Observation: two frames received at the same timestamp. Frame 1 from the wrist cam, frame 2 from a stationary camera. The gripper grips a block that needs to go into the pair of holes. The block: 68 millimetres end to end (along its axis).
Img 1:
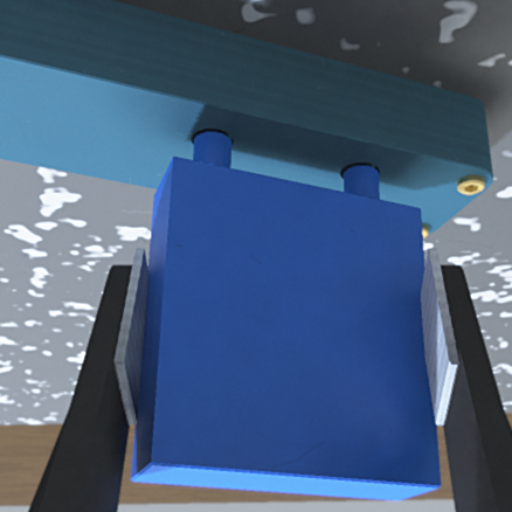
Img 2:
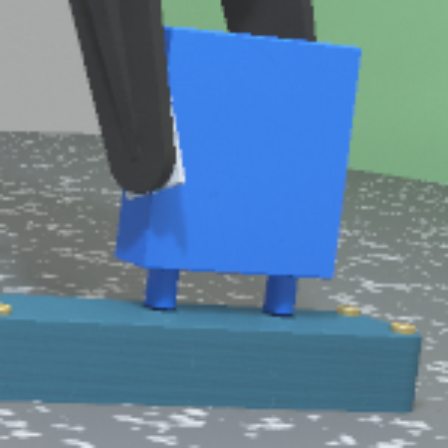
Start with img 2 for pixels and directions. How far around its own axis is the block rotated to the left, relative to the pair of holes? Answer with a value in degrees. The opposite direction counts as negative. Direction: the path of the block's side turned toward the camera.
0
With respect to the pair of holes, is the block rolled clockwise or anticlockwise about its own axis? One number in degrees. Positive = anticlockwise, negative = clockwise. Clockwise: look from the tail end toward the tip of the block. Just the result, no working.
0
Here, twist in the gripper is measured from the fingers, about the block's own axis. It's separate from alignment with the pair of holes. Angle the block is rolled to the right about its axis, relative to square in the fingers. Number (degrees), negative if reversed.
-22
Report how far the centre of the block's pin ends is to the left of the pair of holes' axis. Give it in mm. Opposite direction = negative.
0.2
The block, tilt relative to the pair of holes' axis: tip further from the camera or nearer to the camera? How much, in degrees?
0 degrees
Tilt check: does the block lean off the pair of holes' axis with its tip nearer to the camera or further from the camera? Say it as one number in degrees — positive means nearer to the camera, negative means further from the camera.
0
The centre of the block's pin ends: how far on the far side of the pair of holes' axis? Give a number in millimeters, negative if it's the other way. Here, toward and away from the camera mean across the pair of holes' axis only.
0.3
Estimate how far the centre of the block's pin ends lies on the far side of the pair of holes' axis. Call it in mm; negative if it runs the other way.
0.3
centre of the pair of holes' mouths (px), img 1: (288, 157)
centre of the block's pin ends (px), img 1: (289, 157)
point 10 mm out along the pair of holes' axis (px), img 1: (288, 198)
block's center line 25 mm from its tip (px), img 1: (289, 264)
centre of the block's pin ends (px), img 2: (219, 310)
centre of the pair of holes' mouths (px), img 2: (220, 311)
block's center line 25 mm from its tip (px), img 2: (231, 210)
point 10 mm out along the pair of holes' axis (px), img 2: (224, 271)
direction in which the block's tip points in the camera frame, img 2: [-0.11, 0.99, 0.07]
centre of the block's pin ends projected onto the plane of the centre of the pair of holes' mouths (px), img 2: (219, 311)
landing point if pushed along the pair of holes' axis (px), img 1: (289, 156)
